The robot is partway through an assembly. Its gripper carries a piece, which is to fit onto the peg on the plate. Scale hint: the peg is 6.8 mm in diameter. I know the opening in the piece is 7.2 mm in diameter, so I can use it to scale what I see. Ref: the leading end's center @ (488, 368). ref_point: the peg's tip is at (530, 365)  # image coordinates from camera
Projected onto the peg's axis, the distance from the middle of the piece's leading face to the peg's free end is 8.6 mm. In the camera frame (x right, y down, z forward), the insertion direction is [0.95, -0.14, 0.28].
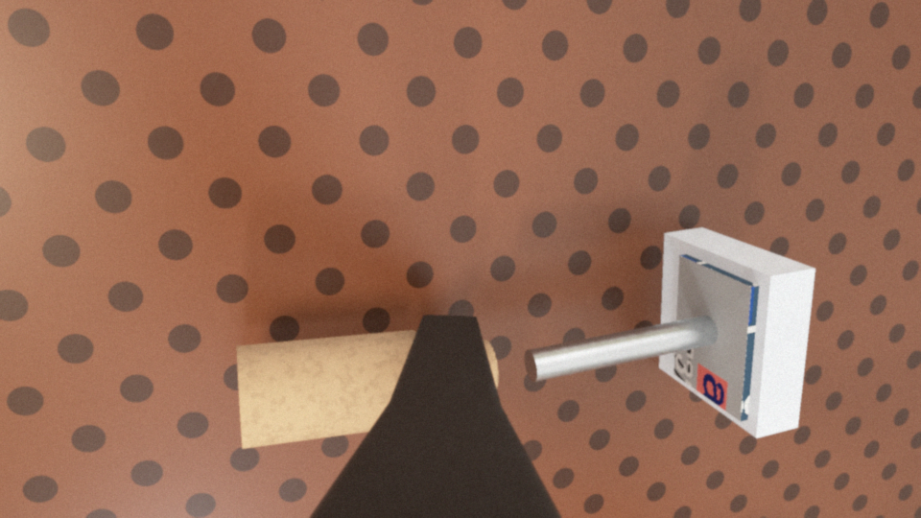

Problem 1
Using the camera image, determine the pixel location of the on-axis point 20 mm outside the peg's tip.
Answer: (439, 384)
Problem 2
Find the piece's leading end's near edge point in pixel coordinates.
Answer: (498, 366)
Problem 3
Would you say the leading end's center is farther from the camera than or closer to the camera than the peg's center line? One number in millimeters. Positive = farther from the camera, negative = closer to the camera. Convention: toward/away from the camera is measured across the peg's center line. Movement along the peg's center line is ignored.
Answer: 2
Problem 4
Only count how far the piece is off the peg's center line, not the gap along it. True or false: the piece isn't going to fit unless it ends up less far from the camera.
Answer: True
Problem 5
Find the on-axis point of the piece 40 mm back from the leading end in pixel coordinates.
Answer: (292, 390)
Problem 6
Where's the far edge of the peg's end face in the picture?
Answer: (525, 366)
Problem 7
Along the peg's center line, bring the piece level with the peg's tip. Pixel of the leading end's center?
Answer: (526, 360)
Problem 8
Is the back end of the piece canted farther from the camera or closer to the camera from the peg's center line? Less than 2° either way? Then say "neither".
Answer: closer
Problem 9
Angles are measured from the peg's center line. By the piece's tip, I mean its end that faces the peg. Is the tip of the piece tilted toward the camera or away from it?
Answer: away
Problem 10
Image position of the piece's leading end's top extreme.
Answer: (484, 339)
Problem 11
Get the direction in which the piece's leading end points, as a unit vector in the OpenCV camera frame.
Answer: [0.95, -0.06, 0.31]
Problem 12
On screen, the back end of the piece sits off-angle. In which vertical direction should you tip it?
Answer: Down
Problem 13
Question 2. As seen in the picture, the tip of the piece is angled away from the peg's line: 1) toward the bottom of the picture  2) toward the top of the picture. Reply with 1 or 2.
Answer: 1
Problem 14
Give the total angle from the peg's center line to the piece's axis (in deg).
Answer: 5.2°
